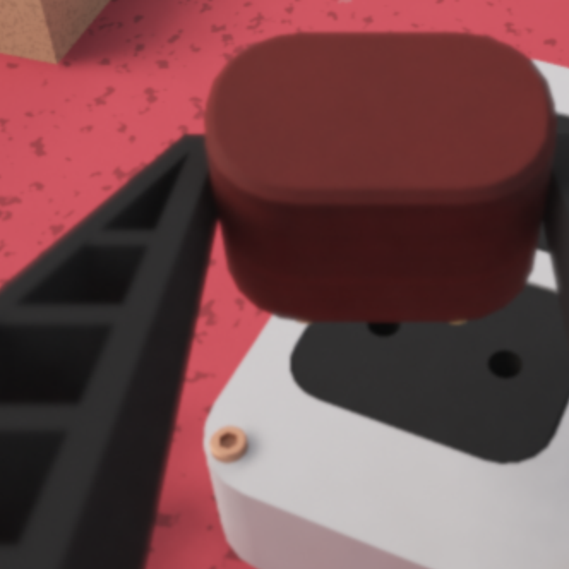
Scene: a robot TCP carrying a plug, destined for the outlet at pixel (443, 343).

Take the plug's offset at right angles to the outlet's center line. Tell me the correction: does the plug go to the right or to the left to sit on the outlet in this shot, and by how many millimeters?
To the right, 8.3 millimeters

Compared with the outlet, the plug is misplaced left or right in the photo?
Left

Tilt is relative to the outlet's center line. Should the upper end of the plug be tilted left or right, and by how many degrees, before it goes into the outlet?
Left, 2 degrees

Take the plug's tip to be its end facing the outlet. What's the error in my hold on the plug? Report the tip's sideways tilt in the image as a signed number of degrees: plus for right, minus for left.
-2°

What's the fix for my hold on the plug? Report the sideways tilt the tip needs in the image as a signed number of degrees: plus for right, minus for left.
2°

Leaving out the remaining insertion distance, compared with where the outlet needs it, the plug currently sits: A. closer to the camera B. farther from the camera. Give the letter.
A

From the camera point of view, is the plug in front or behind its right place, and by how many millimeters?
In front, 12.2 mm

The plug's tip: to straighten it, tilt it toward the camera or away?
Toward, by 10°.

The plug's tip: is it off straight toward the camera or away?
Away, by 10°.

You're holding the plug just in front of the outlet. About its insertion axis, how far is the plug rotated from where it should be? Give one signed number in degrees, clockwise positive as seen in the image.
-25°
